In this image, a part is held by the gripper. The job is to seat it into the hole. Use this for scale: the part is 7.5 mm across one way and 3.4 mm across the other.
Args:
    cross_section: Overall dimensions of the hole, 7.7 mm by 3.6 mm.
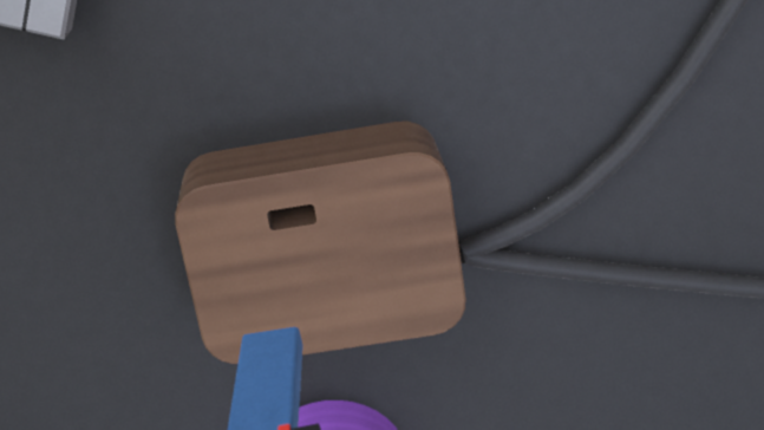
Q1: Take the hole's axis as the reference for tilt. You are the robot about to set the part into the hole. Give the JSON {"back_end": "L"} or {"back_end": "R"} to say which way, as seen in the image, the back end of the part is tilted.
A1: {"back_end": "L"}
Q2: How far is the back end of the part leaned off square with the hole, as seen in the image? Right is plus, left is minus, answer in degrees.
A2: -3.3°
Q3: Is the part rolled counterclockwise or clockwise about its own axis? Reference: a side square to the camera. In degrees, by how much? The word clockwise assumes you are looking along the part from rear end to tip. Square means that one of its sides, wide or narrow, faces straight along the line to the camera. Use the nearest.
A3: Counterclockwise, 17.7°
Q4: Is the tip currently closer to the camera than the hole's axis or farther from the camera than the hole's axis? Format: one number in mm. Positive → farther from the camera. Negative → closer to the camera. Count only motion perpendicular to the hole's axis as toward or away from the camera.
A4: 0
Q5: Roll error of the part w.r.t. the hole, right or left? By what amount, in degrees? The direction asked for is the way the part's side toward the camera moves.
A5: Left, 2.2°
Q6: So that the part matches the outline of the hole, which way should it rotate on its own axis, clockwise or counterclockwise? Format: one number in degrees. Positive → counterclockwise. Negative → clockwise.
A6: -2.2
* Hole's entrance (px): [291, 217]
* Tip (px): [272, 341]
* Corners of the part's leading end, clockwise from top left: [241, 334], [298, 326], [303, 348], [246, 357]
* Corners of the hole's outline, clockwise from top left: [266, 211], [313, 203], [317, 223], [270, 231]
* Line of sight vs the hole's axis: 26.0°
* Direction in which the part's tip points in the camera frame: [0.07, -0.33, 0.94]
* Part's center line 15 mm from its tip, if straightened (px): [271, 415]
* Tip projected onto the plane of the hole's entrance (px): [273, 219]
